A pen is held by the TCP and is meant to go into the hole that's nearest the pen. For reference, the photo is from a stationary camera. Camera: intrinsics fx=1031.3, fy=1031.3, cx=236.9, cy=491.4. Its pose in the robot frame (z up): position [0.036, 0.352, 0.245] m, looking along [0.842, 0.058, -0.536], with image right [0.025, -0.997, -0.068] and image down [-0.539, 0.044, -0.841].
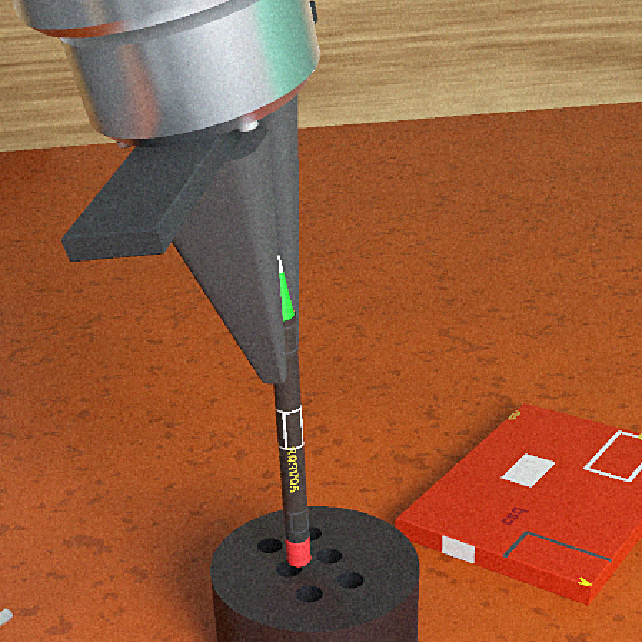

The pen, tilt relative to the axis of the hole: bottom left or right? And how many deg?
1° right

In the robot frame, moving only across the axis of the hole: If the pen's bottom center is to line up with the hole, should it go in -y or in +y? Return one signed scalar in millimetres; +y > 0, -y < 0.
+4

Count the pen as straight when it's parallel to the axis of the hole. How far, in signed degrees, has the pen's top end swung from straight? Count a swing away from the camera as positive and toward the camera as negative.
-3°

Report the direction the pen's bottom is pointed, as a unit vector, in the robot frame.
[0.06, -0.02, -1.00]

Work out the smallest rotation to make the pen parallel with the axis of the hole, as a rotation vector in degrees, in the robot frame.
[1, 3, 0]

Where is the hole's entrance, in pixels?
(288, 568)

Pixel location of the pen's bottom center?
(298, 561)

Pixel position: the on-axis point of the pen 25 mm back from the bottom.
(294, 501)

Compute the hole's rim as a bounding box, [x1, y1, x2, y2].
[275, 561, 302, 577]

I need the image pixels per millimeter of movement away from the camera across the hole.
1.8

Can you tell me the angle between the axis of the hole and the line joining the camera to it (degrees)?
53

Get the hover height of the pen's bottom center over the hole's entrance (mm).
4

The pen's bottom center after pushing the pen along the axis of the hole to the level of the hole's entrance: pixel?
(299, 570)

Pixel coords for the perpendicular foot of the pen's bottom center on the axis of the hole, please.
(288, 560)

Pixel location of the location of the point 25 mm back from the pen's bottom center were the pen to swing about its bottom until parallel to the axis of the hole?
(296, 498)
